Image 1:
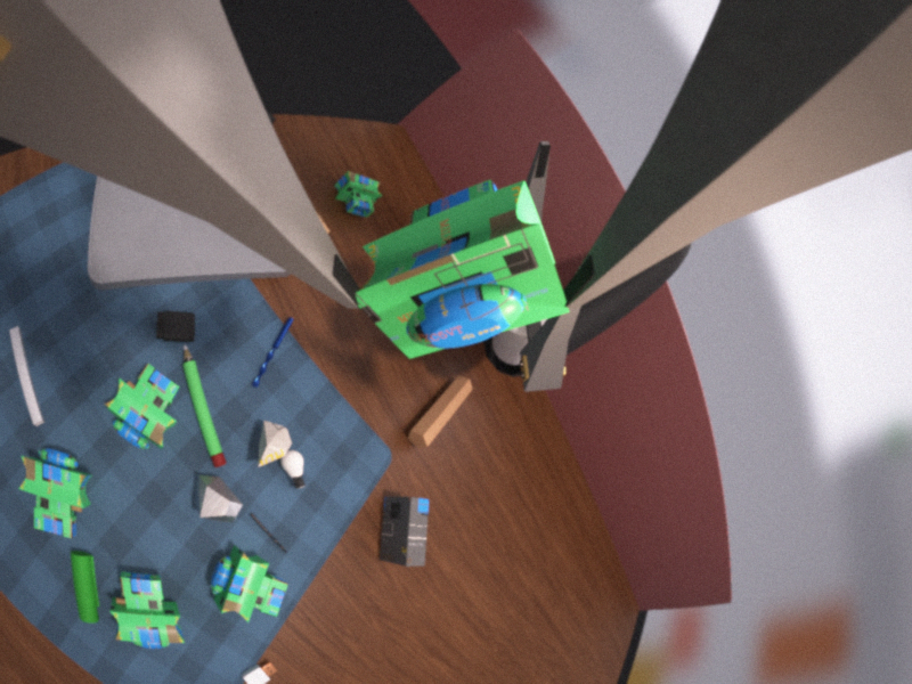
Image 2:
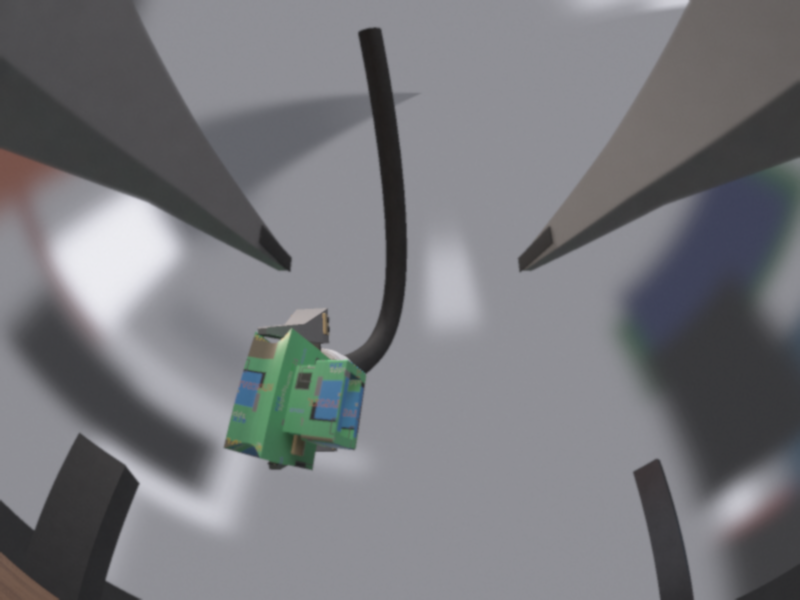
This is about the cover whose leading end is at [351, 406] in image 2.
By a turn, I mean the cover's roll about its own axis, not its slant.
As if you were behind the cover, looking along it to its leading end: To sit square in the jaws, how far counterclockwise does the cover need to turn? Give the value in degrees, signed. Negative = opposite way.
-25
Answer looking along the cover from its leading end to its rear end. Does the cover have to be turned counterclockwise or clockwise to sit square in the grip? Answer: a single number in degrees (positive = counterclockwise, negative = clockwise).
25
